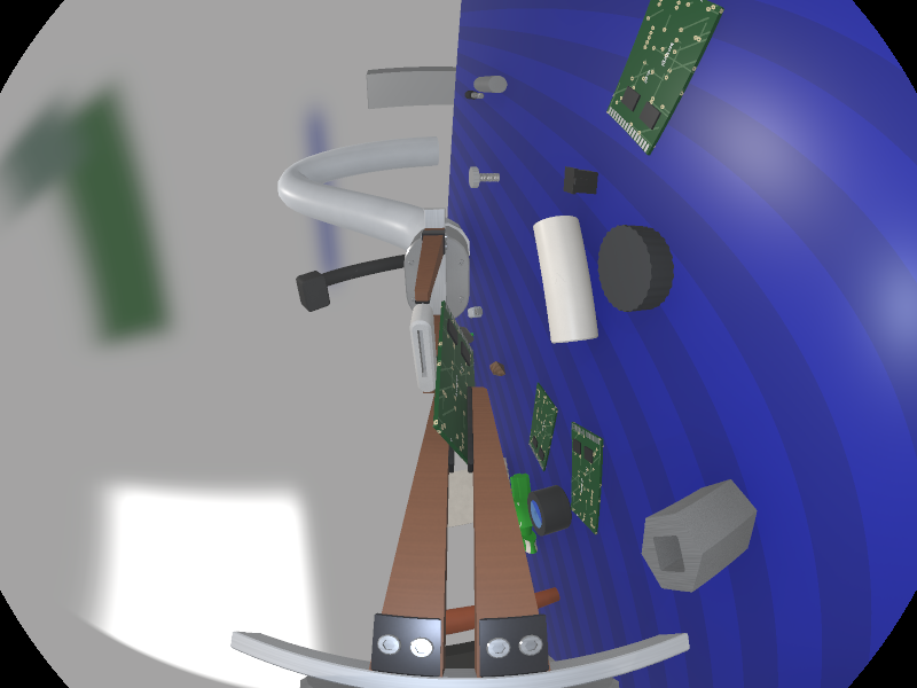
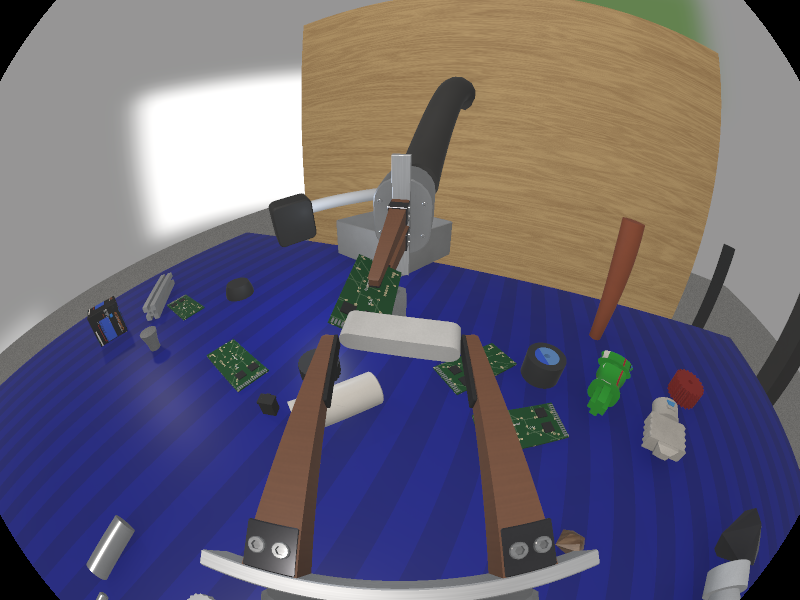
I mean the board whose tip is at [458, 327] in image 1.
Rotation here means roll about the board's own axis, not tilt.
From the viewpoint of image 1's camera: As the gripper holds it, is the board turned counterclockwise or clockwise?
counterclockwise

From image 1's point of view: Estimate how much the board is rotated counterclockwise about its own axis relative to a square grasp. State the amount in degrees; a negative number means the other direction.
24
